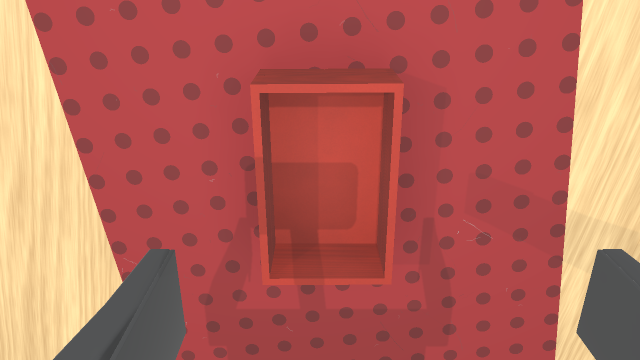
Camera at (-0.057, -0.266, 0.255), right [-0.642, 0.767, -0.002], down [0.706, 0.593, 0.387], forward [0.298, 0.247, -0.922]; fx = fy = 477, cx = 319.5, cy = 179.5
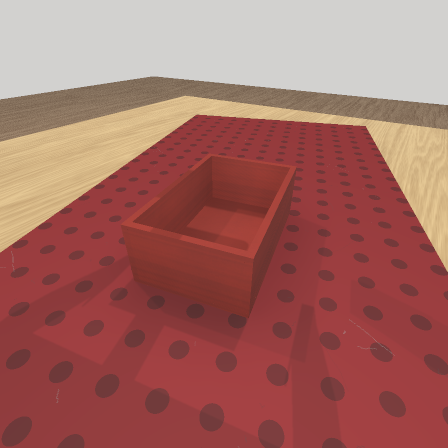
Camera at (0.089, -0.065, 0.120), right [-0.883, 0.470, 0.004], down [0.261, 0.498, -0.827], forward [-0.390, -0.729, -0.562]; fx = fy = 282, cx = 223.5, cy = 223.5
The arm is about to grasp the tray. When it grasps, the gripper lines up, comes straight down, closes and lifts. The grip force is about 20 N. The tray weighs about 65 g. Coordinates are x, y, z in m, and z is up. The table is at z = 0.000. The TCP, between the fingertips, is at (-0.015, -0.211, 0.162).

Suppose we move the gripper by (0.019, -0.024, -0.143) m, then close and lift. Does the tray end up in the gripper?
No
